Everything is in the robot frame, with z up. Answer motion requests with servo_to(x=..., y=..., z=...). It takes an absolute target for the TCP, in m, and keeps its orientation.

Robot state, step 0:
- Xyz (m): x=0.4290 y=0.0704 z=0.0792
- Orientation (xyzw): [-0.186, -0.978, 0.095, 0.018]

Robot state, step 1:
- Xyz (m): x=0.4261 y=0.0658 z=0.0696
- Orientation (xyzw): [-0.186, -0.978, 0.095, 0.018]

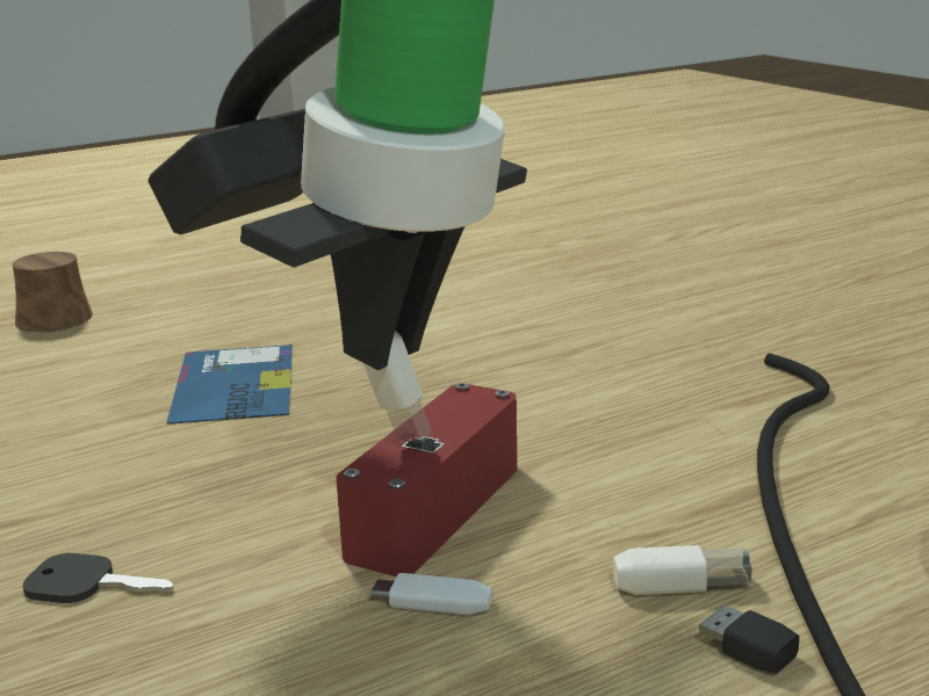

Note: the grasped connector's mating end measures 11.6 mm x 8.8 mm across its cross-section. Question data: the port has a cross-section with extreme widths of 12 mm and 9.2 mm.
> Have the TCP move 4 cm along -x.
servo_to(x=0.3861, y=0.0658, z=0.0696)

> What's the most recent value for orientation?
[-0.186, -0.978, 0.095, 0.018]

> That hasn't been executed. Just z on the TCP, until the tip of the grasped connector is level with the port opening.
servo_to(x=0.4261, y=0.0658, z=0.0650)

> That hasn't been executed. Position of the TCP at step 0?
x=0.4290 y=0.0704 z=0.0792
